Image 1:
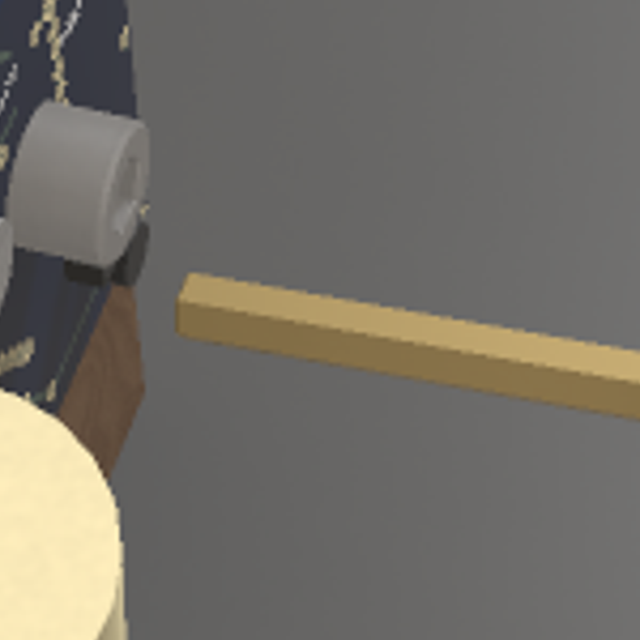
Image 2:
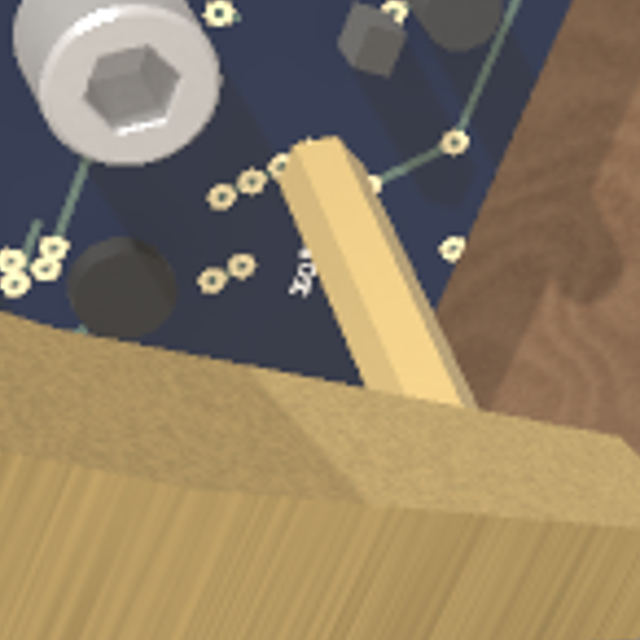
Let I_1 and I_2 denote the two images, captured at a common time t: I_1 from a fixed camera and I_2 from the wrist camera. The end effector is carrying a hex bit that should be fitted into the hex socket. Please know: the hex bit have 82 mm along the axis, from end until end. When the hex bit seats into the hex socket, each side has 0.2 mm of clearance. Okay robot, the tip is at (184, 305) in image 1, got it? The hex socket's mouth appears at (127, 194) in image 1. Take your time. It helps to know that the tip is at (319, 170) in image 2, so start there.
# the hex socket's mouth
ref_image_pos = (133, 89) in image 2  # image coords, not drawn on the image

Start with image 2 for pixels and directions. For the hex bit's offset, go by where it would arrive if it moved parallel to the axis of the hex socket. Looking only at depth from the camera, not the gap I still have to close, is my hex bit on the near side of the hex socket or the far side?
It's on the far side.
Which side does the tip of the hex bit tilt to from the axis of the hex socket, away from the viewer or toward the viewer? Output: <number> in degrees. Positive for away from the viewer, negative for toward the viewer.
+3
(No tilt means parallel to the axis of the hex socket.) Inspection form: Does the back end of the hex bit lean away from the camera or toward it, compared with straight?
The back end leans 3° toward the camera.
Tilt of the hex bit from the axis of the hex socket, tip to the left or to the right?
Right
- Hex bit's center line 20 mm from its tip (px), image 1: (453, 353)
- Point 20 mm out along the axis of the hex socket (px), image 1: (402, 256)
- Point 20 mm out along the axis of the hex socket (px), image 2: (229, 270)
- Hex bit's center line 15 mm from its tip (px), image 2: (378, 300)
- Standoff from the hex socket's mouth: 3.7 mm
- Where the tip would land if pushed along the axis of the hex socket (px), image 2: (301, 139)
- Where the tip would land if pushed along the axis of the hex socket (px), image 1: (134, 293)
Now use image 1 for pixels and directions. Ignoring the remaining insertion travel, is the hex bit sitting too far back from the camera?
Yes.
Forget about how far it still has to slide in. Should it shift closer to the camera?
Yes
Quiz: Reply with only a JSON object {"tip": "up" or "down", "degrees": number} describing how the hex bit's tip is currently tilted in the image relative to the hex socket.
{"tip": "down", "degrees": 3}
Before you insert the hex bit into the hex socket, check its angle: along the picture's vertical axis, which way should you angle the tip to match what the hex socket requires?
Up
